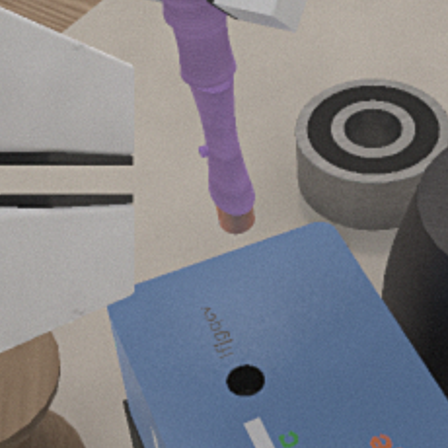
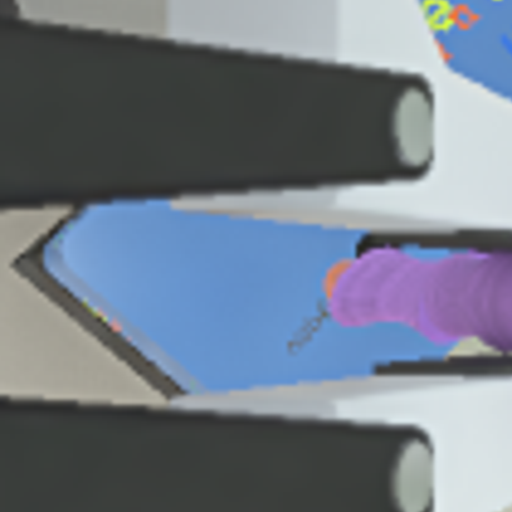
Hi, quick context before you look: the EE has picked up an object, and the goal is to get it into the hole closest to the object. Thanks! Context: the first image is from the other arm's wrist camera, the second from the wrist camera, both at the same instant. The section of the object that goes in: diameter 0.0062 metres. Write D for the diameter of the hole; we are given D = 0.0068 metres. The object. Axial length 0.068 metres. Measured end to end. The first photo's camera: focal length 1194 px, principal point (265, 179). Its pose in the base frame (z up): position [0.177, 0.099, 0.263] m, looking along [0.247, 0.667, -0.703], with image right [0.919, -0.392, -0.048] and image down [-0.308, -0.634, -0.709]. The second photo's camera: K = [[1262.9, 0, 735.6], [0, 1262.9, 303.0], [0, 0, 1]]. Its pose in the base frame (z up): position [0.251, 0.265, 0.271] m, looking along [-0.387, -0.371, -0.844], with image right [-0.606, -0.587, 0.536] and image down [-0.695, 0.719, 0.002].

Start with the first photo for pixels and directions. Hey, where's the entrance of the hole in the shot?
(245, 380)
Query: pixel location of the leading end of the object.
(237, 221)
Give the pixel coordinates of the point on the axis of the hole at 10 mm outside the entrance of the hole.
(242, 346)
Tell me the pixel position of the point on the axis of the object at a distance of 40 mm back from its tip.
(203, 43)
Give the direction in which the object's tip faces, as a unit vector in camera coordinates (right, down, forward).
[0.11, 0.68, 0.72]
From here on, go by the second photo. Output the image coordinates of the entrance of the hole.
(379, 253)
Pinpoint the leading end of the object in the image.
(348, 285)
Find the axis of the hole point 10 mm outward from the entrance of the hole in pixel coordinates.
(400, 251)
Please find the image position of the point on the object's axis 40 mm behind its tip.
(484, 297)
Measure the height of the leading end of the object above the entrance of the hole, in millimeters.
28.0 mm
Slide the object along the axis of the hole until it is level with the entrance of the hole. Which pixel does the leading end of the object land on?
(294, 287)
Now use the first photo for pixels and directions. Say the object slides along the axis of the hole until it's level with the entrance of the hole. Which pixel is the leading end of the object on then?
(247, 322)
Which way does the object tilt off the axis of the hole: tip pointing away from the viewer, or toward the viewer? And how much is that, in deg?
away, 2°
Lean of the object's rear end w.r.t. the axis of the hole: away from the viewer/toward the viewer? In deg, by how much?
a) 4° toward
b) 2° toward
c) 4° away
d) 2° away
b
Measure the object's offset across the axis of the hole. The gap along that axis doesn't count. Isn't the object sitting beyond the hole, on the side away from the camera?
Yes
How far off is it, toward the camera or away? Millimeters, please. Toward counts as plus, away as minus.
-13.1 mm
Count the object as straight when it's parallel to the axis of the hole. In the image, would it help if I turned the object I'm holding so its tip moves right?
No
